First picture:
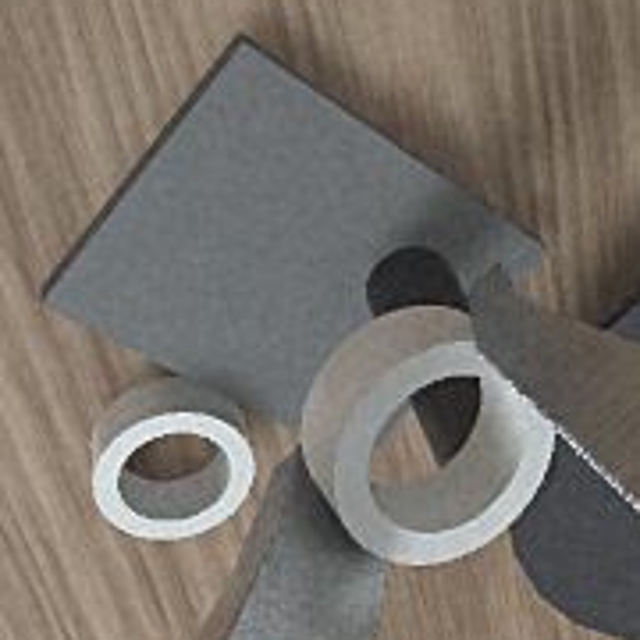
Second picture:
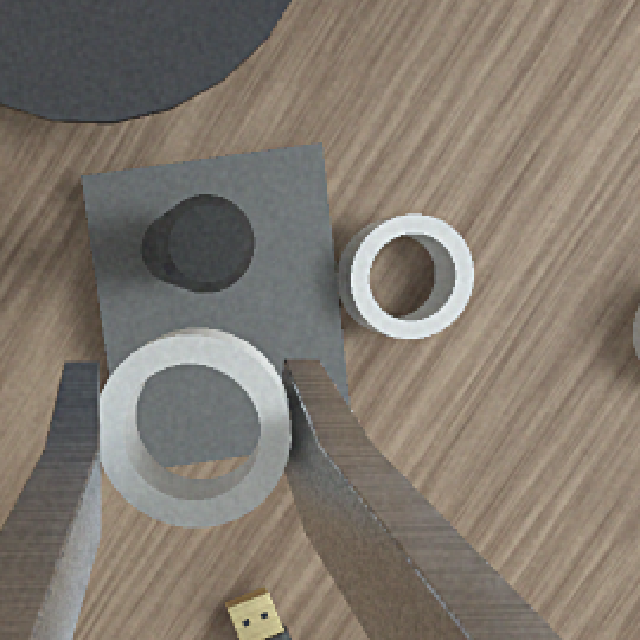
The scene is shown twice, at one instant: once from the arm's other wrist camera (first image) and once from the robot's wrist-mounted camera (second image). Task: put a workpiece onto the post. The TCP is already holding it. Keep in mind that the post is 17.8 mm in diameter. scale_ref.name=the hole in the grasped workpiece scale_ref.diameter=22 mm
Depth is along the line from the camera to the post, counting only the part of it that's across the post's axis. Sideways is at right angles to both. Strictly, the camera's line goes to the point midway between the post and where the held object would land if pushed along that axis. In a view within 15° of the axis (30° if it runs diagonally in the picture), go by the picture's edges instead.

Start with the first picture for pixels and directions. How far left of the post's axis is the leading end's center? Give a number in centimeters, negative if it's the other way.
0.85
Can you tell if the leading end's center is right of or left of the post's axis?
left
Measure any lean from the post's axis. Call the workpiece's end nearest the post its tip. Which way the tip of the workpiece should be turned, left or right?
It should be turned to the right.
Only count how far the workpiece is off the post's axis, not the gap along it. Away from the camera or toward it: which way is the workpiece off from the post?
toward
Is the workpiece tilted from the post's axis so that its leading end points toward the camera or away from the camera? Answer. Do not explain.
away
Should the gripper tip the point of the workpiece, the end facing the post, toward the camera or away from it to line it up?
Toward the camera
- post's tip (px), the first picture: (507, 482)
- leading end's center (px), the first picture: (409, 412)
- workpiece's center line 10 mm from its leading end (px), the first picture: (440, 446)
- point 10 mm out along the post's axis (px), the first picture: (529, 526)
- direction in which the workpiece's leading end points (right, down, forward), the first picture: [-0.42, -0.27, 0.87]
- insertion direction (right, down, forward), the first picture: [-0.27, -0.43, 0.86]
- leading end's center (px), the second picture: (198, 417)
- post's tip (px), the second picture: (207, 244)
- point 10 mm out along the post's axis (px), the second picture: (215, 242)
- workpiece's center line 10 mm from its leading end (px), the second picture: (192, 429)
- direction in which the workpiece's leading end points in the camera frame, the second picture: [0.20, -0.12, 0.97]
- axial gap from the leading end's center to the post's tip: 0.90 cm
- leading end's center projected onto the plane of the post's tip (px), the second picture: (192, 407)
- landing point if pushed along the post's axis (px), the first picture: (392, 373)
